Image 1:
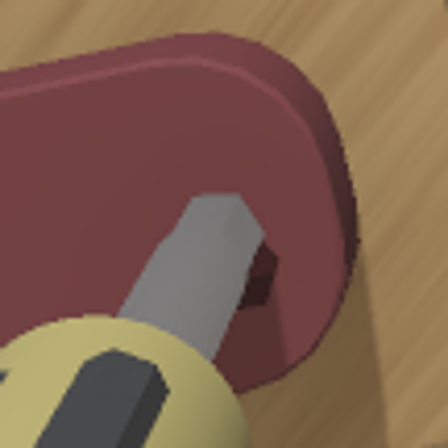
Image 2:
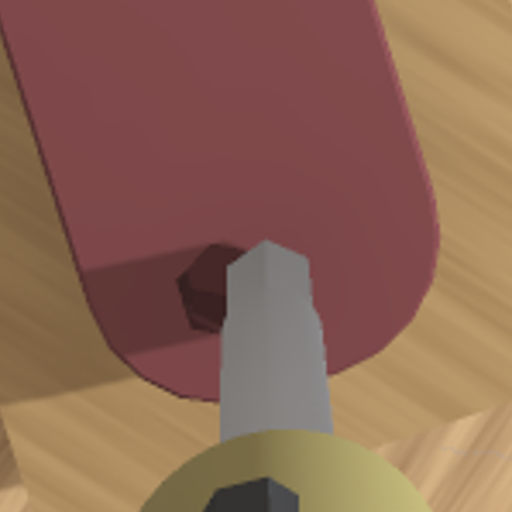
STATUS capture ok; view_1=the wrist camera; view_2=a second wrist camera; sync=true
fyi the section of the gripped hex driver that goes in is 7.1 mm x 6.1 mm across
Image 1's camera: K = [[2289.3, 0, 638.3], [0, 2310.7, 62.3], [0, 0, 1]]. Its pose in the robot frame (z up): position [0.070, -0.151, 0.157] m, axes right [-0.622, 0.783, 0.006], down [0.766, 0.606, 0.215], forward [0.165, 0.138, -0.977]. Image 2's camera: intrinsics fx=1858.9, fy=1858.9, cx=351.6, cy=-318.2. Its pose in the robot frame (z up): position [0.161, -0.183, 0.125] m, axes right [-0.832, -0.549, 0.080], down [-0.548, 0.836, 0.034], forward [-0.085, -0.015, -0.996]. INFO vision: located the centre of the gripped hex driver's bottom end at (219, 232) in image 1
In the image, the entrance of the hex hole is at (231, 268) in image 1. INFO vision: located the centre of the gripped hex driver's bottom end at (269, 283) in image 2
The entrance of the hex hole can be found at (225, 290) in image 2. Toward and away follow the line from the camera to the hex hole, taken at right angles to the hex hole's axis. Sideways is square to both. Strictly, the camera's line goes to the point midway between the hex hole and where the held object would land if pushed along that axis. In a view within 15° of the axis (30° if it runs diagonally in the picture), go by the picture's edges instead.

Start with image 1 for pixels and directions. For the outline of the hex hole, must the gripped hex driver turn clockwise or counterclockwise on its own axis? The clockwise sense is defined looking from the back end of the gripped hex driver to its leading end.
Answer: counterclockwise
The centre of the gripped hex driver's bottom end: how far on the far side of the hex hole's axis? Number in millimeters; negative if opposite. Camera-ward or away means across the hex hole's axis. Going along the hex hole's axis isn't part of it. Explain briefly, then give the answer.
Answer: Image 1: leading end at (219, 232), hex hole at (231, 268)
Image 2: leading end at (269, 283), hex hole at (225, 290)
Let g be the gap along the axis, d the offset away from image 1's camera, and s the offset to the right in image 1
s ≈ -2.2 mm
In image 1 it looks -2.0 mm out along the axis: 0.34 g + 0.94 d + 0.02 s = -2.0
In image 2 it looks -0.4 mm out along the axis: 0.34 g - 0.43 d + 0.83 s = -0.4
Solving: g = 1.1 mm, d = -2.5 mm
So: -2.5
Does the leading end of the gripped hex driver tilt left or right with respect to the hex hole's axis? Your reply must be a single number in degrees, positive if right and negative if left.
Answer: -1
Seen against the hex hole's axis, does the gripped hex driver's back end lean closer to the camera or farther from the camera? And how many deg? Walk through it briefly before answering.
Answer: Leading end at (219, 232)
30 mm back along its center line: (146, 375)
If it were straight, that would be at (138, 366)
The difference has a component of 4.0 px farther from the camera
At about 14.69 px/mm, that's 4.0 / 14.69 = 0.3 mm
Its back end leans asin(0.3 / 30) = 1° that way, so its leading end points closer to the camera
So: farther, 1 degree
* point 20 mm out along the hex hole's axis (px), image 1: (183, 356)
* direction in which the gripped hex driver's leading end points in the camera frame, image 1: [-0.02, -0.23, 0.97]
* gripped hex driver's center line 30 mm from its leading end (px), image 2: (278, 472)
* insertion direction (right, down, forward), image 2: [-0.08, -0.03, 1.00]
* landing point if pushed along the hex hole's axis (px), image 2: (268, 277)
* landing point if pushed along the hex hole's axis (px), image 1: (222, 227)
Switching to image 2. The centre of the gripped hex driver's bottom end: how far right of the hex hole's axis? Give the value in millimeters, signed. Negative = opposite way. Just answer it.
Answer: 3.3
